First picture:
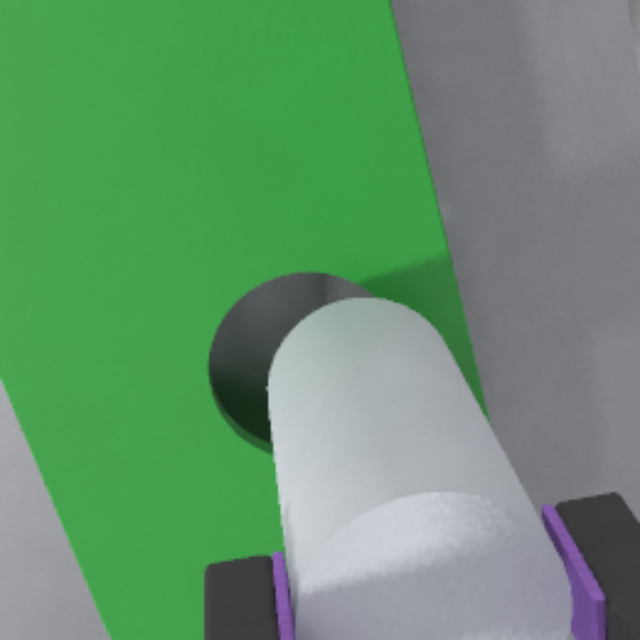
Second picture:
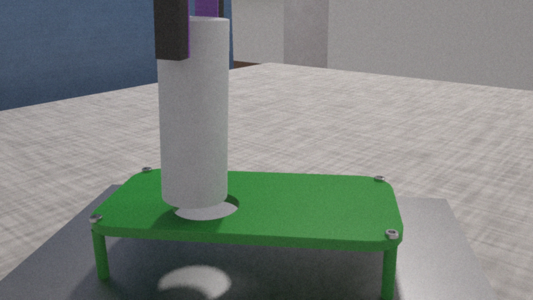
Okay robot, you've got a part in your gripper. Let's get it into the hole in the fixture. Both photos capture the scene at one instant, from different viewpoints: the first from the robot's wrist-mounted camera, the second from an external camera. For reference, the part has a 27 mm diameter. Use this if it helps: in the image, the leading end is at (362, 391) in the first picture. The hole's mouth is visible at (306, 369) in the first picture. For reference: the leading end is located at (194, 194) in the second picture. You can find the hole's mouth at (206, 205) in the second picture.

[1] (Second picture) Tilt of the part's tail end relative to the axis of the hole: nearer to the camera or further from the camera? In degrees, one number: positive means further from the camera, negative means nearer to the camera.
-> -1
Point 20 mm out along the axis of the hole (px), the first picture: (318, 420)
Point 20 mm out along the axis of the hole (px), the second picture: (203, 162)
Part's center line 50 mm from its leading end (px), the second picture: (193, 75)
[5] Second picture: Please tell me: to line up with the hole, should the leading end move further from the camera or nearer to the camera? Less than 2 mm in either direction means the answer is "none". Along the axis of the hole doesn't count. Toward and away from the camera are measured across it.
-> Further
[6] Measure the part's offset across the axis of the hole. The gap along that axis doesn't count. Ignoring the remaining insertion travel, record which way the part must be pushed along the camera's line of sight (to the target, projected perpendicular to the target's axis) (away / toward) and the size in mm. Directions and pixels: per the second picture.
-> Away, 5.8 mm
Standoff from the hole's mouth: 7.8 mm
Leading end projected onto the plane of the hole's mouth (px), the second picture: (196, 211)
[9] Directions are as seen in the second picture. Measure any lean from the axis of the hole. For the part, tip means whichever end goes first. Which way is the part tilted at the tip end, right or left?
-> Left
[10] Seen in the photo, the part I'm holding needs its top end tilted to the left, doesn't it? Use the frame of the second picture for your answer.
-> Yes
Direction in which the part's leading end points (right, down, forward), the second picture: [-0.04, 0.95, 0.32]
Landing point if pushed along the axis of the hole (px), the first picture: (356, 372)
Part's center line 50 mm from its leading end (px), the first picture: (406, 532)
